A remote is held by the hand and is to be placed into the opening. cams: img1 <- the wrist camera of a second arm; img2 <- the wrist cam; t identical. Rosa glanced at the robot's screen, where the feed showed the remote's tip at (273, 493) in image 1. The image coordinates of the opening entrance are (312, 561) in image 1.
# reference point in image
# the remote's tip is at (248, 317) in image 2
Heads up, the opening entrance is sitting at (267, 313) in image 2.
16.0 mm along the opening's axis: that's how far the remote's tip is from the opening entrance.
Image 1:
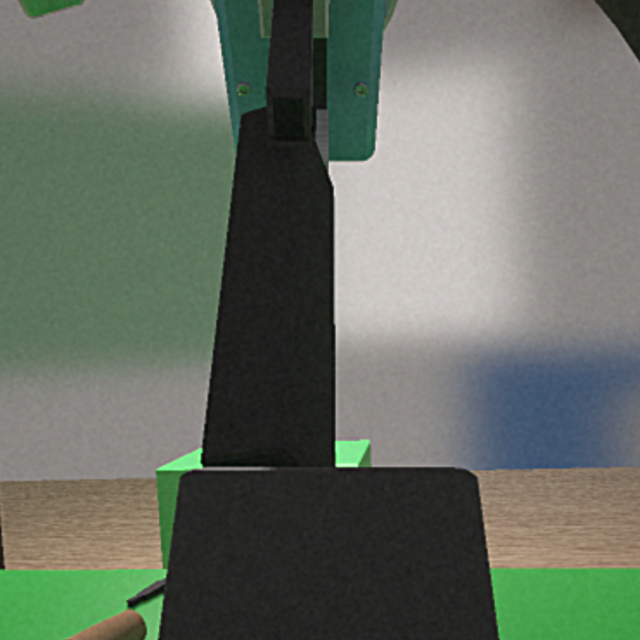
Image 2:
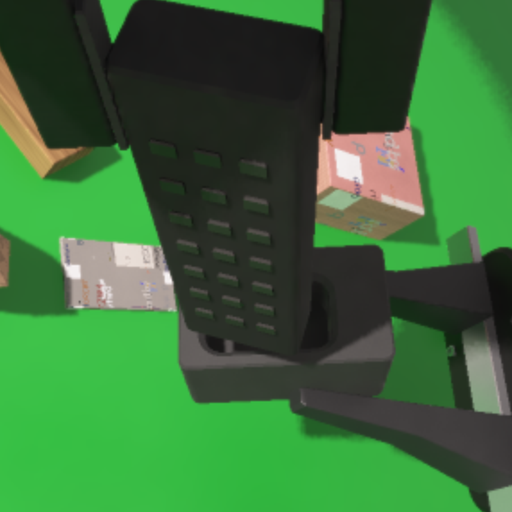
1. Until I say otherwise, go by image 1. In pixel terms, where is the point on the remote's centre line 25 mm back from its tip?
(278, 391)

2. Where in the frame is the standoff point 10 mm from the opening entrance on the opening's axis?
(312, 510)

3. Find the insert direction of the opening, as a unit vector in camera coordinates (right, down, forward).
[0.00, 0.84, -0.54]

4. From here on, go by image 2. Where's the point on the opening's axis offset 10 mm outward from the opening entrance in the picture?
(266, 299)

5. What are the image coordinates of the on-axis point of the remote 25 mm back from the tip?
(243, 277)

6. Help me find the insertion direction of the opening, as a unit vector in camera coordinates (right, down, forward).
[0.04, 0.44, 0.90]

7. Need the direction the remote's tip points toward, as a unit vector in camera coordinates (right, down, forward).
[0.04, 0.44, 0.90]

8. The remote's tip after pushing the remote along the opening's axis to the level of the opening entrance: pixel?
(251, 338)

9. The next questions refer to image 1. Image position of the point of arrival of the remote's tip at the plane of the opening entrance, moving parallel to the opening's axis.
(269, 571)

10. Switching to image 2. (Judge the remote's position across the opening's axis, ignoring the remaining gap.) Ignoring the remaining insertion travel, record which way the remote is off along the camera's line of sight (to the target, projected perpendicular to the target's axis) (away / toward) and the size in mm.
Toward, 7.9 mm

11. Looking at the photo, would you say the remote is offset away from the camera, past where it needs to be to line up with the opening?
No

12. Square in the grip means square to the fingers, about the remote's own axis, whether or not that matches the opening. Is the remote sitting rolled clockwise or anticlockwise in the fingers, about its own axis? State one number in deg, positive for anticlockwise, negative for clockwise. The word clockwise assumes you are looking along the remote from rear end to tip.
-18.0

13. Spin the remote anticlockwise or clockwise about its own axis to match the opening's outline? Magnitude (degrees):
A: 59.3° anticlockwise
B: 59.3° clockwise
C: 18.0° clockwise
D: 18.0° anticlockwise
D

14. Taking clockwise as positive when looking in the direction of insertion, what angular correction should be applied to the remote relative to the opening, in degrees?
-18.0°
